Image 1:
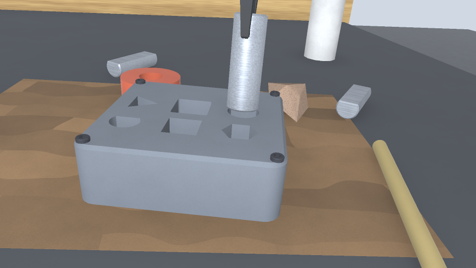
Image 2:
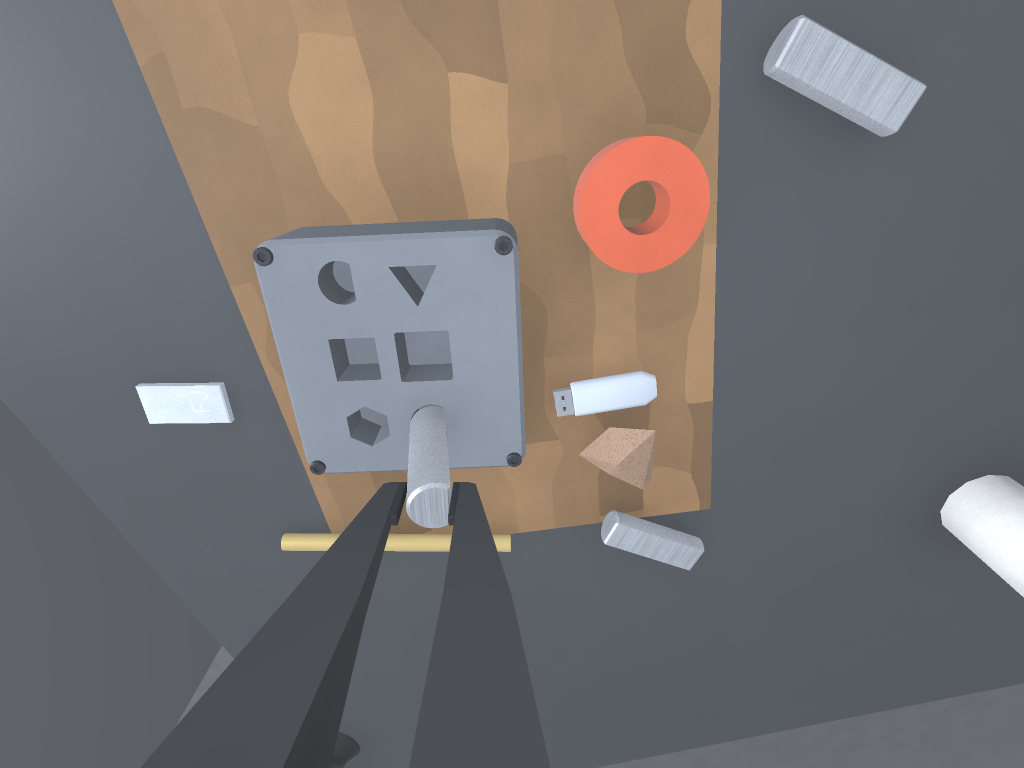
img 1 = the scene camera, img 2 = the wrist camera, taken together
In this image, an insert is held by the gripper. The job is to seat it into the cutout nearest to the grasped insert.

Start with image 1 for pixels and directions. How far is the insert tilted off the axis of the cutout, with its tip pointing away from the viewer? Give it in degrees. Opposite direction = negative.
-8.6
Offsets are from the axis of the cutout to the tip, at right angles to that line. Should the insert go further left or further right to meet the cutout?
right
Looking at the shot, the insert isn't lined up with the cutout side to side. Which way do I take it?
Right
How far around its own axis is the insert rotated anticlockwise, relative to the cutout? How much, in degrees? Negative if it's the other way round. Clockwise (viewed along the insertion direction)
-3.0
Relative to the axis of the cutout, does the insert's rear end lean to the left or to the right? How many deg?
0.9 deg right
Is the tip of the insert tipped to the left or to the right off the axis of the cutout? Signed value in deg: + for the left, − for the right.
0.9
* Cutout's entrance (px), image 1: (243, 111)
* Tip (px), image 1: (242, 108)
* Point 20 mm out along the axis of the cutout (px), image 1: (245, 80)
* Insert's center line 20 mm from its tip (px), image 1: (245, 76)
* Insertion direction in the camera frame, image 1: [-0.07, 0.89, 0.45]
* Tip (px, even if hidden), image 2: (432, 424)
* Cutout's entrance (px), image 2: (433, 424)
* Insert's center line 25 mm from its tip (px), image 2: (433, 456)
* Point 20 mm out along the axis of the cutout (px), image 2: (426, 449)
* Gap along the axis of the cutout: 1.8 mm
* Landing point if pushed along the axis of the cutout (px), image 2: (433, 422)
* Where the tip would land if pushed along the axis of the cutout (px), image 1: (241, 111)
